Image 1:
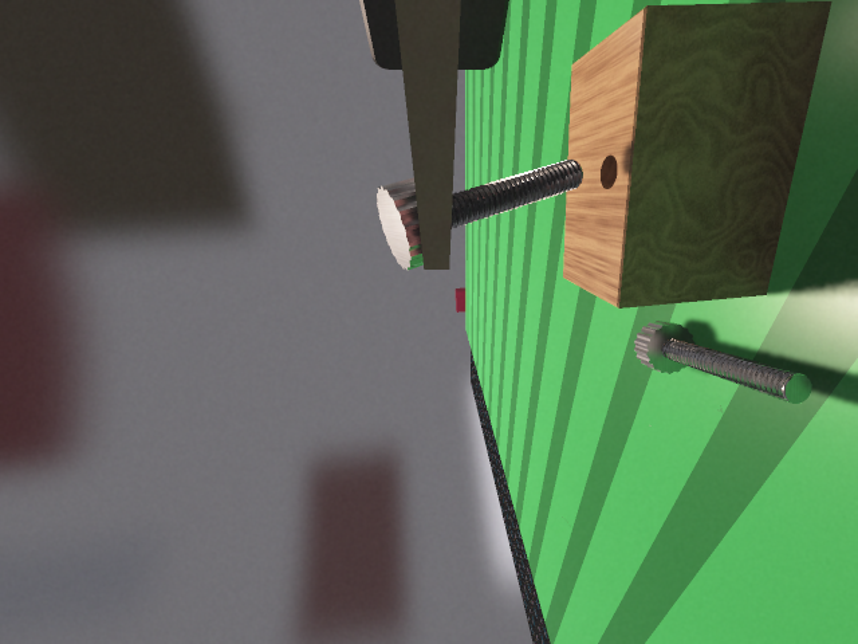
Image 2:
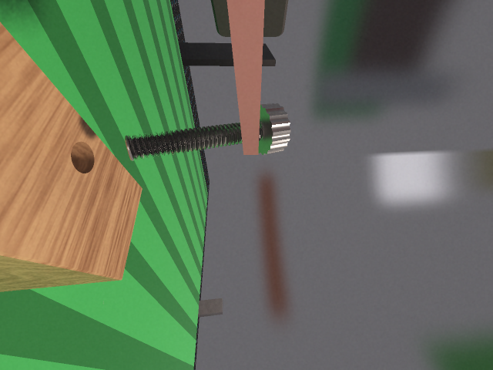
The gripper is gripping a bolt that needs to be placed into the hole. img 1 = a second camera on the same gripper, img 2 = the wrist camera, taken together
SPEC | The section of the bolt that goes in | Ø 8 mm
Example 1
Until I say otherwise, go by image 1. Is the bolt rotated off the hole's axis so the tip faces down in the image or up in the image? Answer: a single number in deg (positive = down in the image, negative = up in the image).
-11
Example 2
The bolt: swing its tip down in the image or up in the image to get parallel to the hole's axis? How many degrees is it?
down, 11°
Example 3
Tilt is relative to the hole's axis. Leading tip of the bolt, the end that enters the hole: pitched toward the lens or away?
Away
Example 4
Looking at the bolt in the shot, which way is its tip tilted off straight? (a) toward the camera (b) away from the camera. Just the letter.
b
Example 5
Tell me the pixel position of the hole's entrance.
[608, 172]
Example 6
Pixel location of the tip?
[573, 174]
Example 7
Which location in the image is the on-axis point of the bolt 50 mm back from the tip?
[402, 227]
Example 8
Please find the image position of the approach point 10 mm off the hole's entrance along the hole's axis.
[573, 174]
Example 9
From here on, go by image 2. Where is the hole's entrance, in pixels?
[83, 157]
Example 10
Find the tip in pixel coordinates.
[128, 148]
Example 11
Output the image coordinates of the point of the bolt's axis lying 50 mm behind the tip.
[271, 128]
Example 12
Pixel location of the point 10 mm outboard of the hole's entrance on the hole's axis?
[120, 156]
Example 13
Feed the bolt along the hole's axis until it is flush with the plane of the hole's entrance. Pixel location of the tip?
[86, 150]
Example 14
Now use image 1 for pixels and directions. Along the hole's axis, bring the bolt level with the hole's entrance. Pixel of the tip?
[613, 171]
